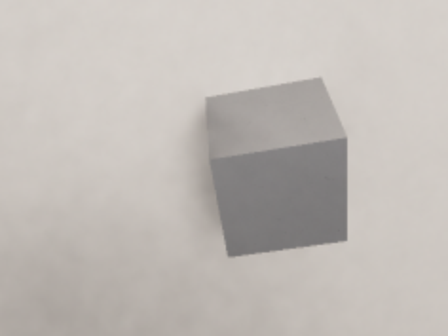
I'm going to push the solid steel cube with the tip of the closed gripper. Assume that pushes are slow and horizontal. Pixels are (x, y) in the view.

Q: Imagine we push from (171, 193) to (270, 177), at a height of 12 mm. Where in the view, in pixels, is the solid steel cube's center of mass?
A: (274, 167)

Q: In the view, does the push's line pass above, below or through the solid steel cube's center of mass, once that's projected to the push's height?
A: Below it

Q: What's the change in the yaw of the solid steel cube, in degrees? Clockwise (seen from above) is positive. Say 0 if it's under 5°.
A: -40
